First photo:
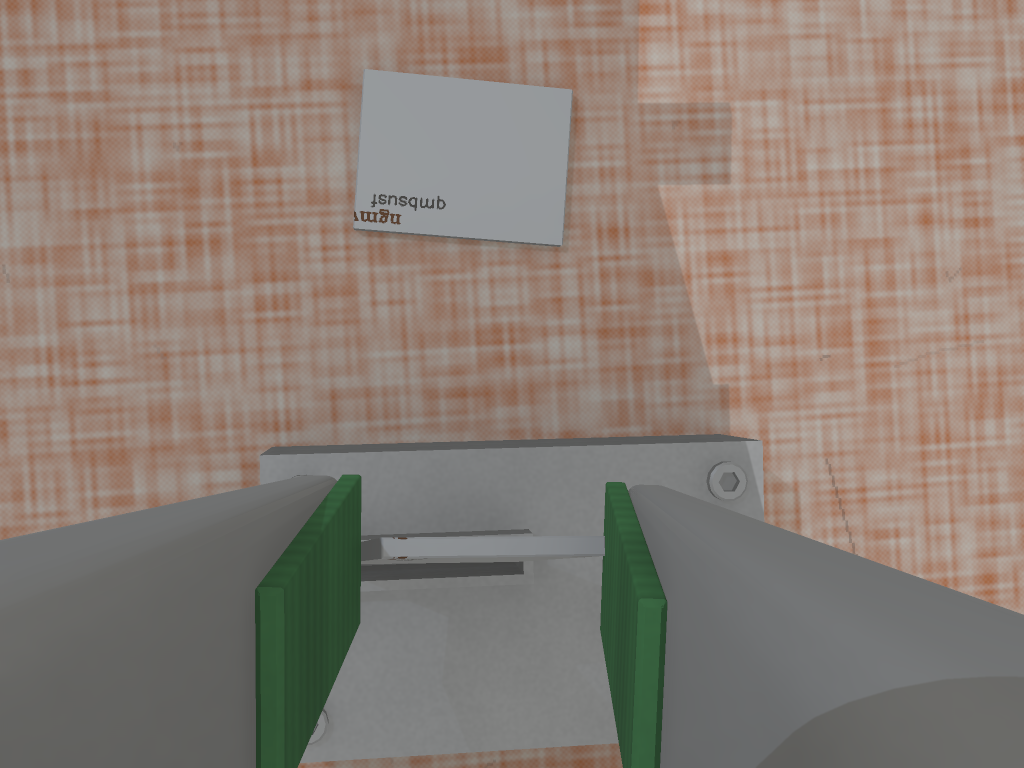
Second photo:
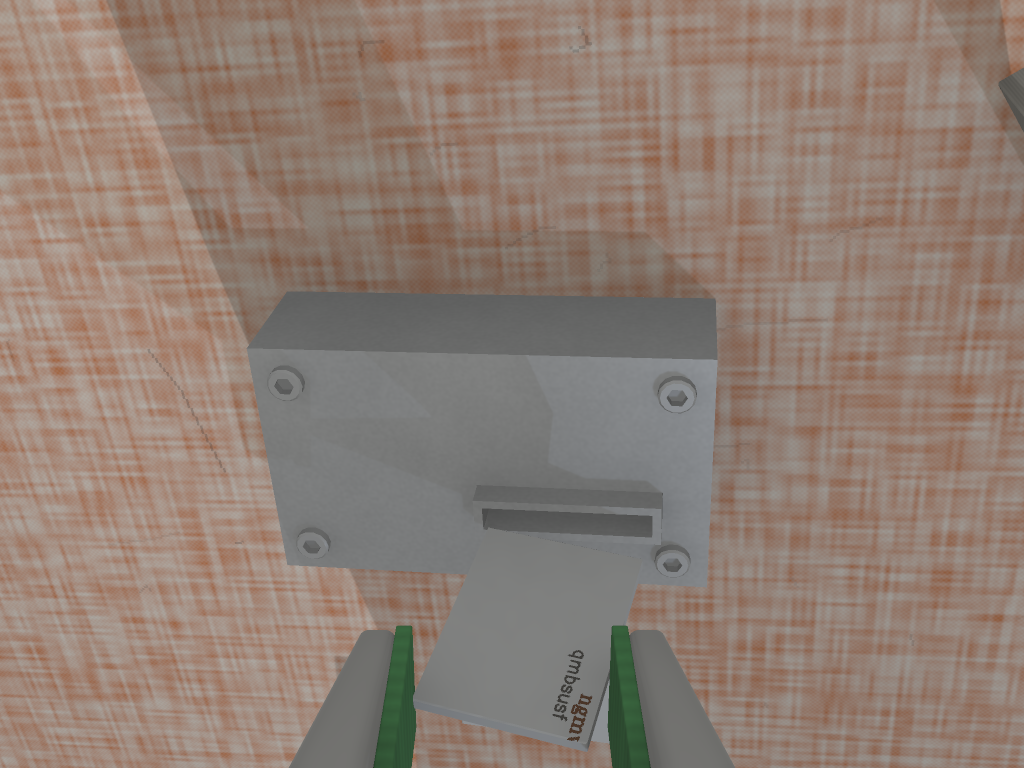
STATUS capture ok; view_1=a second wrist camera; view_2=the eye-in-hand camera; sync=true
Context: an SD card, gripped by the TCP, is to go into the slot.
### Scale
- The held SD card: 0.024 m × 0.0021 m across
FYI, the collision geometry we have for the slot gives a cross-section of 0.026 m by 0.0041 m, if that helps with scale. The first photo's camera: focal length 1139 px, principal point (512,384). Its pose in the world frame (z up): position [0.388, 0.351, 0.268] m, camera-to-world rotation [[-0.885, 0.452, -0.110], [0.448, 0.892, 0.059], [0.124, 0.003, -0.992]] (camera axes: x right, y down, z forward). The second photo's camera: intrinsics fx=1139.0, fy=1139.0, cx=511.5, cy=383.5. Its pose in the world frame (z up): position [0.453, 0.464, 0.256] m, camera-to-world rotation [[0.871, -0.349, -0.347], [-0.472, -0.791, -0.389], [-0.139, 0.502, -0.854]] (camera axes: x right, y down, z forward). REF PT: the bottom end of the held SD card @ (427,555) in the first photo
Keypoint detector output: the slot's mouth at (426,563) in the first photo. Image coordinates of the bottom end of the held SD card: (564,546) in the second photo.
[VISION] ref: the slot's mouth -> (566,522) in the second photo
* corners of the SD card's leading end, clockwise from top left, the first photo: (333,547), (515,545), (516,561), (333,564)
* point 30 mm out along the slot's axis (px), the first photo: (440,608)
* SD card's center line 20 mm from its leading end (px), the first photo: (467,550)
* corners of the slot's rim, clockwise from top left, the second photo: (481,508), (652,515), (652,537), (483,529)
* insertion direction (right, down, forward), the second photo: [0.14, -0.50, 0.85]
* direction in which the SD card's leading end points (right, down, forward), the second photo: [0.31, -0.63, 0.72]
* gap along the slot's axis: 4 mm
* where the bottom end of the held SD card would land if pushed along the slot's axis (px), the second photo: (567,531)
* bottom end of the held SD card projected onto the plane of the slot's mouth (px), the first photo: (425,550)

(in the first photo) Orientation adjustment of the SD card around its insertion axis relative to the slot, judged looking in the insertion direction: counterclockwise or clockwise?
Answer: counterclockwise

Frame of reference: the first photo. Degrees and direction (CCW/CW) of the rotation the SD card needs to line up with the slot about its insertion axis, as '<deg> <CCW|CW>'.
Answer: 2 CCW

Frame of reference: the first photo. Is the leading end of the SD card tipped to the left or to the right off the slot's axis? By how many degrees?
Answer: left, 10 degrees

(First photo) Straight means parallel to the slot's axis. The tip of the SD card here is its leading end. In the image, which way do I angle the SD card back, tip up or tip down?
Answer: Tip up

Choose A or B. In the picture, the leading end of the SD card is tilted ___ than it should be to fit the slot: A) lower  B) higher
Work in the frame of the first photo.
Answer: A

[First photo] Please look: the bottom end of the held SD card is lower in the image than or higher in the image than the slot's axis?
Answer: higher

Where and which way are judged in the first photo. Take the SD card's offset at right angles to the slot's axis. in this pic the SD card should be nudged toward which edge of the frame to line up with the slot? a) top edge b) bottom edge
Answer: b

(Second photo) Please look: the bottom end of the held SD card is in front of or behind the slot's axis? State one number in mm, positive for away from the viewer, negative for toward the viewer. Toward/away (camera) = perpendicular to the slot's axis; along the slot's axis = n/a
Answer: 2

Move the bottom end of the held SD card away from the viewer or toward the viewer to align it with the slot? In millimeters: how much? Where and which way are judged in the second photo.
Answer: toward, 2 mm

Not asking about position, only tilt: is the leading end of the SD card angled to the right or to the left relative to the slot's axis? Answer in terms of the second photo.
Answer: right

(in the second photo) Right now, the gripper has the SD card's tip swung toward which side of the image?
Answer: Right
